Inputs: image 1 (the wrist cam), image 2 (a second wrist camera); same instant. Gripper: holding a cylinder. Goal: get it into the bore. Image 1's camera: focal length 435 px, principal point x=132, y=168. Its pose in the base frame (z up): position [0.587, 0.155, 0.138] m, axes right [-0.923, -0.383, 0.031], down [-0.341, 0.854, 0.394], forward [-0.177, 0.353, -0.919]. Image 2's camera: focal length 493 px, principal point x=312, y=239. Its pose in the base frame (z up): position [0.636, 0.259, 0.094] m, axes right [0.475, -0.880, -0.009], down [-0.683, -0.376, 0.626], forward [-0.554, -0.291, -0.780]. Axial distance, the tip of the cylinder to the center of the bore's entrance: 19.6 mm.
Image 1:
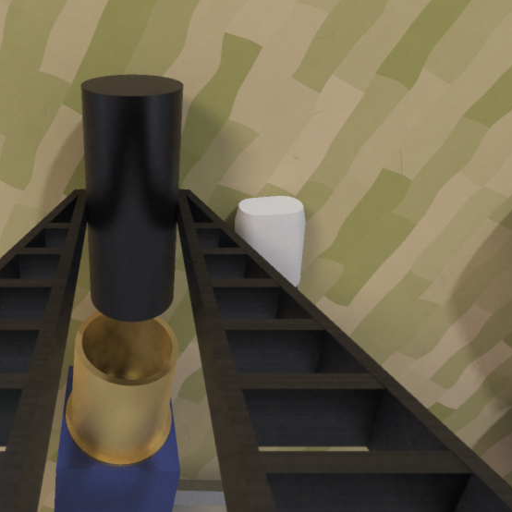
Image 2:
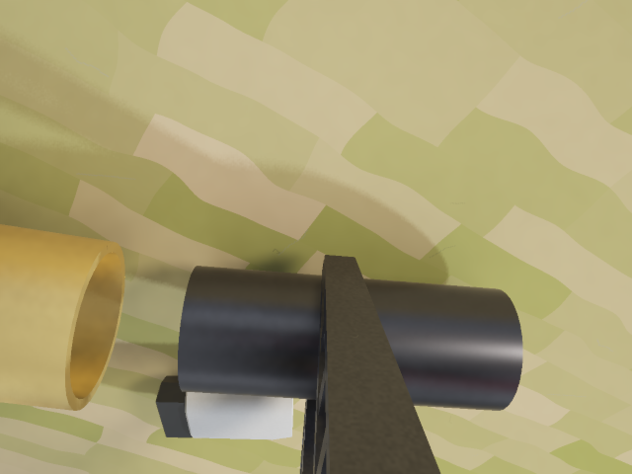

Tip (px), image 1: x=132, y=292
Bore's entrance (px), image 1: x=127, y=341
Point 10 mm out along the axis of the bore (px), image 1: x=130, y=319
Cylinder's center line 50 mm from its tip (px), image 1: x=132, y=154
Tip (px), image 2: x=191, y=327
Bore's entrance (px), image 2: x=99, y=323
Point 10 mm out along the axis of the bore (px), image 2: x=145, y=329
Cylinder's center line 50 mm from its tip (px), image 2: x=406, y=342
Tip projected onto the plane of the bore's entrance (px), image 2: x=103, y=315
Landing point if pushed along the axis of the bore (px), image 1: x=126, y=336
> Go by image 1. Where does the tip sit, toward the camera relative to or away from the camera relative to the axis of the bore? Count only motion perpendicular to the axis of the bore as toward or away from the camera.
Away
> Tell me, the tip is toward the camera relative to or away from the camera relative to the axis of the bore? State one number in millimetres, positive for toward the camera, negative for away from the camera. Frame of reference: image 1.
-2
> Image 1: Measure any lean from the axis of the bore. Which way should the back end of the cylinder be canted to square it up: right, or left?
It should be canted right.
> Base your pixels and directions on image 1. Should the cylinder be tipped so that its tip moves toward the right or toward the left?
Its tip should move toward the left.
